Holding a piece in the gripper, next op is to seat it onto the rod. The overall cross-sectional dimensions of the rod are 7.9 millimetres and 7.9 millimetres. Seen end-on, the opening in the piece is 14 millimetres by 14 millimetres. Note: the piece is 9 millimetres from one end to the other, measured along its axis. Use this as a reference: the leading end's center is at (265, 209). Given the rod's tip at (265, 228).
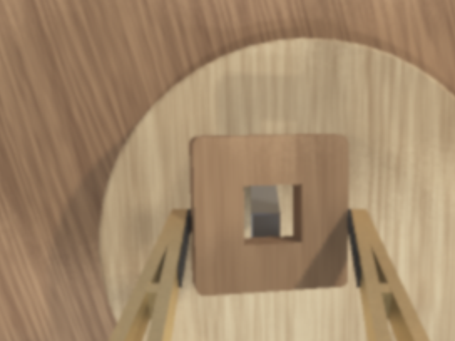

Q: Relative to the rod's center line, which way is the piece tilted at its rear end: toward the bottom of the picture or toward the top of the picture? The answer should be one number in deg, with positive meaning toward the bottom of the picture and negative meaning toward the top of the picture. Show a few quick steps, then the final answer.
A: Leading end at (265, 209)
10 mm back along its center line: (274, 215)
If it were straight, that would be at (266, 219)
The difference has a component of 4.3 px toward the top of the picture
At about 4.11 px/mm, that's 4.3 / 4.11 = 1.0 mm
Its rear end leans asin(1.0 / 10) = 6° that way, so its leading end points toward the bottom of the picture
Answer: -6

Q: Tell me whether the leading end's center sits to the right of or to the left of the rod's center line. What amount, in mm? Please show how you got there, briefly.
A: Leading end at (265, 209), rod at (265, 228)
Gap along the axis ≈ 6.5 mm
Pushed straight on, it lands at (264, 203)
Its miss has a component of 1.2 px to the left
Scale that way ≈ 3.86 px/mm
Offset = 1.2 / 3.86 = 0.3 mm
Answer: Left, 0.3 mm

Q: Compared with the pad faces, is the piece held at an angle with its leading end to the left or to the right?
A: Left

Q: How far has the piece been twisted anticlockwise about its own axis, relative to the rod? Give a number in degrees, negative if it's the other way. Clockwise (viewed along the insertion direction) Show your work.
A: Across its leading end, its midline runs from (264, 134) to (266, 282)
Matched to the rod, that would run from (263, 134) to (266, 282)
So it's rolled about 1° clockwise
Answer: -1

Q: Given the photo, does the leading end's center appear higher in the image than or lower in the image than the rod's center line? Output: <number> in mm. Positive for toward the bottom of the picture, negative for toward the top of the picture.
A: -6.7

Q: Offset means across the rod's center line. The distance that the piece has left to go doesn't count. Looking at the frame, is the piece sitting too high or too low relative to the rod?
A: Too high

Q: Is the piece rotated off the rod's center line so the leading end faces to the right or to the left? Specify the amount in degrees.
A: Left, 11°
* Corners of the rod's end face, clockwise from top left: (252, 215), (279, 215), (279, 240), (252, 241)
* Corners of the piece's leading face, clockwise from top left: (188, 135), (336, 133), (336, 277), (192, 287)
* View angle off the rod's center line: 16°
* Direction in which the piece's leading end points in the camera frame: [-0.21, -0.10, 0.97]
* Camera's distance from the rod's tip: 18.1 cm
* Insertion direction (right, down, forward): [-0.03, -0.20, 0.98]
